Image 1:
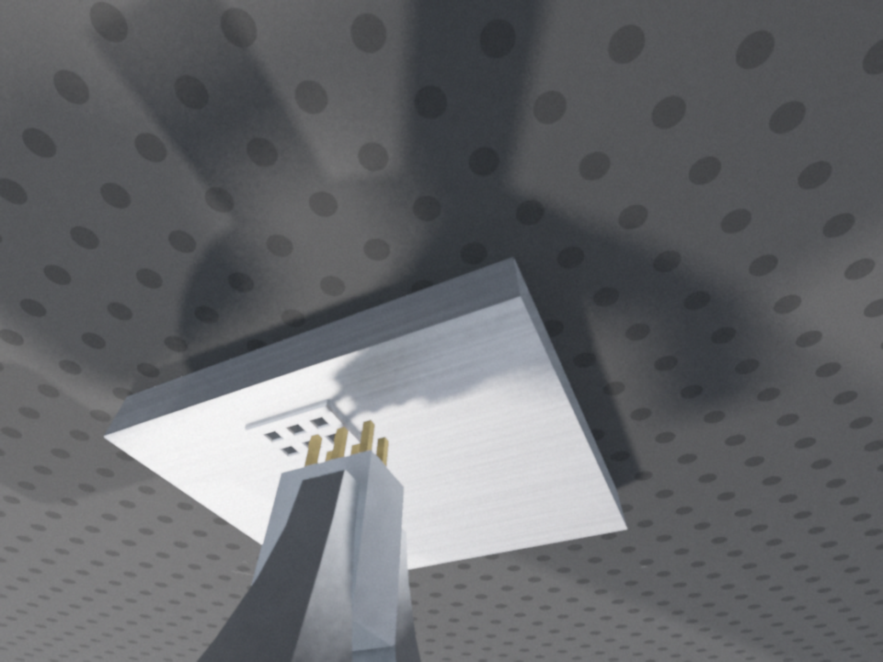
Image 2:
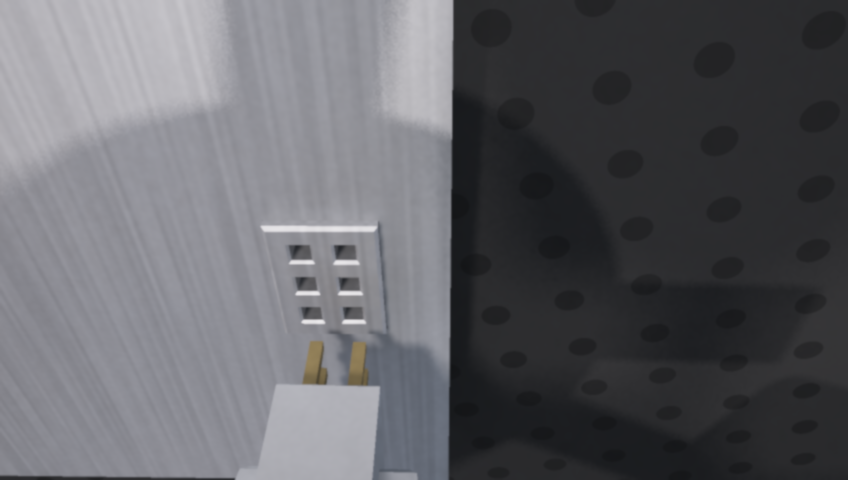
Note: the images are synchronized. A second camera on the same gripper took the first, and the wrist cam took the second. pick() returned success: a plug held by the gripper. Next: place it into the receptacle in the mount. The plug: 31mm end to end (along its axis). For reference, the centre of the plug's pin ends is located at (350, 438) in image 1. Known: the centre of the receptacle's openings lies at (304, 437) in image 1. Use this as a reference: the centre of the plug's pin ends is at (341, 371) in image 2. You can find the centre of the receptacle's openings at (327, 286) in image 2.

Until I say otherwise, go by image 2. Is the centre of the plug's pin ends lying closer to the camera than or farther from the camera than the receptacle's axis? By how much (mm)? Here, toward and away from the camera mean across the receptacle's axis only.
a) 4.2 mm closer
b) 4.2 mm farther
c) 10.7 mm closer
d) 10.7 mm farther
d
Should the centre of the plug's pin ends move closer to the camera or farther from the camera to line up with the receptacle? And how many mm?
10.7 mm closer
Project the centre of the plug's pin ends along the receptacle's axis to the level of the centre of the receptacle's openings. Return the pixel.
(345, 346)
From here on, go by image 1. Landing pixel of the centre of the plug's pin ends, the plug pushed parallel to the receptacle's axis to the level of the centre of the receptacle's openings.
(353, 419)
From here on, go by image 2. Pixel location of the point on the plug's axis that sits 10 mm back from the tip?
(331, 443)
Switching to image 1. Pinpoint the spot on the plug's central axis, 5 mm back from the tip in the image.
(346, 463)
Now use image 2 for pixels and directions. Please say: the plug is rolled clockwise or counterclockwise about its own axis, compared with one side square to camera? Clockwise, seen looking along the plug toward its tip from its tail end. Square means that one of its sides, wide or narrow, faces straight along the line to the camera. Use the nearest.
counterclockwise
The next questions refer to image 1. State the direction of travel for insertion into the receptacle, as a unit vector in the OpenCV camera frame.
[0.02, -0.67, 0.74]
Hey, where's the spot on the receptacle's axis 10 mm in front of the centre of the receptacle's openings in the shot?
(292, 486)
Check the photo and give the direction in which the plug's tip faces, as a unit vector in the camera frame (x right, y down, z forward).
[0.02, -0.67, 0.74]
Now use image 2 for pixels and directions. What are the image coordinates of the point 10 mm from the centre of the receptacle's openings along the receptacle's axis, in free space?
(315, 353)
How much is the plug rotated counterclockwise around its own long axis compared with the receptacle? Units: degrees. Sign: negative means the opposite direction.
-1
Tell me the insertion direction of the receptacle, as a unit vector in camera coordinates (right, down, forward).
[0.02, -0.67, 0.74]
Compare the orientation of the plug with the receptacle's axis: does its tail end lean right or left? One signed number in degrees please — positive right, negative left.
0
